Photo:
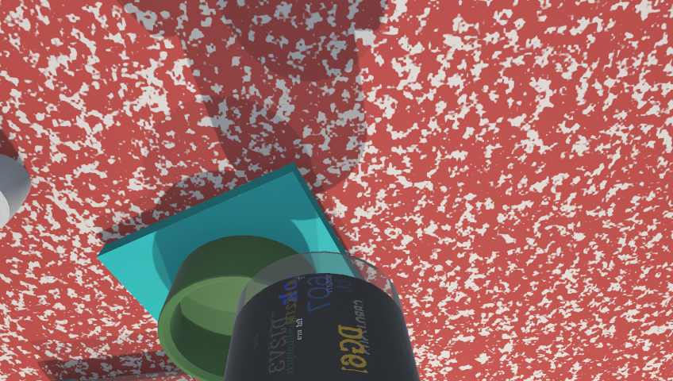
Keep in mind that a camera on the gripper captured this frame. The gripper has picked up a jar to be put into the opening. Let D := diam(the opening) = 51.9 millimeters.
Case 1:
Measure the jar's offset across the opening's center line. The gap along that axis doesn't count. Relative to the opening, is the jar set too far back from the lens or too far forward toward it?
Too far forward toward the lens, 33 mm.

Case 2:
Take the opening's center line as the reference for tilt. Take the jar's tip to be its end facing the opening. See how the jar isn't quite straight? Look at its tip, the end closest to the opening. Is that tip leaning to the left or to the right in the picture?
Left

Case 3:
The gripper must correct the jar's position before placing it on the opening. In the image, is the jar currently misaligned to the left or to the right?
To the right

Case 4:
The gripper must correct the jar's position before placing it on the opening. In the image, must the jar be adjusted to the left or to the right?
To the left
